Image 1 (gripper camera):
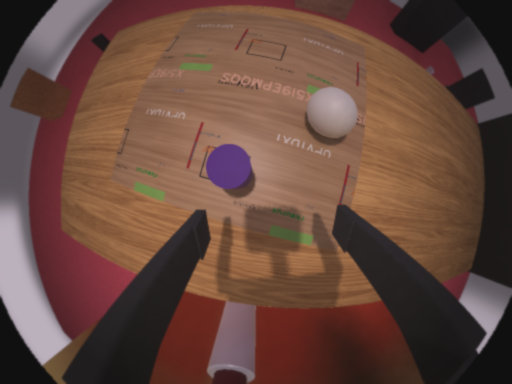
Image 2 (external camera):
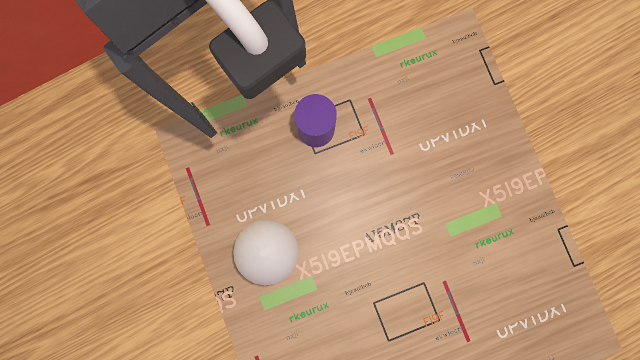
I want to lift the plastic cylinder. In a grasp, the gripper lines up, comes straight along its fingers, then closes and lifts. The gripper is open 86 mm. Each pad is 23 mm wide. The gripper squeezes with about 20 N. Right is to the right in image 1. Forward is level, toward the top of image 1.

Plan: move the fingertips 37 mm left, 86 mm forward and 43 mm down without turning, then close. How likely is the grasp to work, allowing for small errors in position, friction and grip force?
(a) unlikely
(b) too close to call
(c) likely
a

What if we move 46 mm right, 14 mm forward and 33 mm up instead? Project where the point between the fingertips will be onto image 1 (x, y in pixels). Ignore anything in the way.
(365, 206)

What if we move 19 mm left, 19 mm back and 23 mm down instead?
(246, 241)
